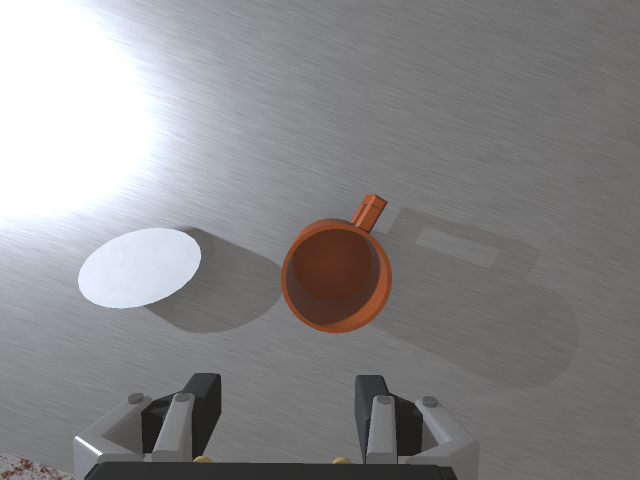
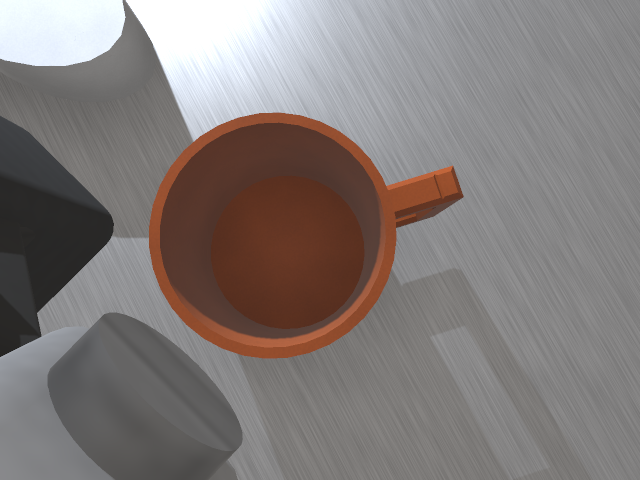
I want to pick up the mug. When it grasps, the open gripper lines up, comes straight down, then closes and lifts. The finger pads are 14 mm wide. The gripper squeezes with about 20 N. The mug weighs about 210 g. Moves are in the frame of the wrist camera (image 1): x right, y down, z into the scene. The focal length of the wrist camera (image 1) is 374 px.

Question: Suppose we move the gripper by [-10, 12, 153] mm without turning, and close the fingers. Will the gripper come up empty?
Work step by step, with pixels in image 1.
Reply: Open fingertips: [260, 330] and [324, 330]
Their height above the table: 61 mm
Way in: a finger hits the mug at [337, 330].
Answer: Yes

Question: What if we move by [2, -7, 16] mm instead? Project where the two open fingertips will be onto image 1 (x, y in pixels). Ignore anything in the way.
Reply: [236, 362] and [356, 363]

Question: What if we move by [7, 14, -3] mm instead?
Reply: [237, 434] and [373, 436]
